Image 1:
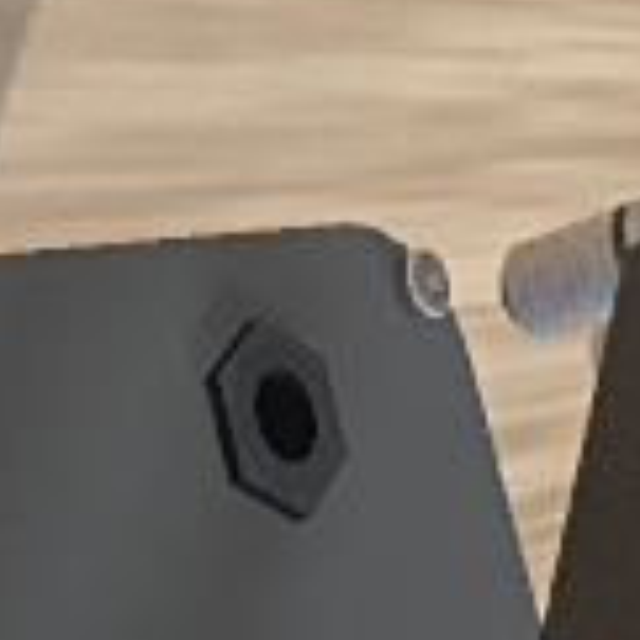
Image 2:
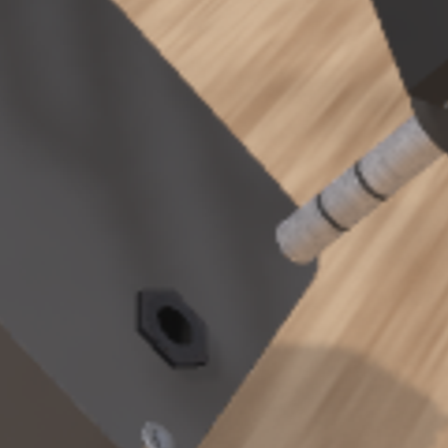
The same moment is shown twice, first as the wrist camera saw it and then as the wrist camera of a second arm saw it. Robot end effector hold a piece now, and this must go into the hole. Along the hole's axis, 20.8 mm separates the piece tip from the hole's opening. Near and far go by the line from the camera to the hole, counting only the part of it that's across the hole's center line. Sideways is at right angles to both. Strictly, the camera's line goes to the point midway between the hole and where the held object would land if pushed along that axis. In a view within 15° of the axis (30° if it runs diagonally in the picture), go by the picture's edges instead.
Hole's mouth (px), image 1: [285, 415]
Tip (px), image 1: [518, 295]
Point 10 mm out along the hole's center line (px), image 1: [408, 368]
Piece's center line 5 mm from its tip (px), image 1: [584, 271]
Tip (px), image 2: [289, 247]
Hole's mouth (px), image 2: [175, 326]
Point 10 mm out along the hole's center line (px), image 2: [222, 289]
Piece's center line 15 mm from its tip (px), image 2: [364, 186]
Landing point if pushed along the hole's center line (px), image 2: [189, 325]
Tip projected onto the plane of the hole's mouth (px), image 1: [255, 397]
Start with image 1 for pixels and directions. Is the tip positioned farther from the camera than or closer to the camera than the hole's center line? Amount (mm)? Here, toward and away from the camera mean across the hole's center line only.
2.5 mm closer
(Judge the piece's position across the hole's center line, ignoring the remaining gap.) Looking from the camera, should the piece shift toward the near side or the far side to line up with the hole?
Far side
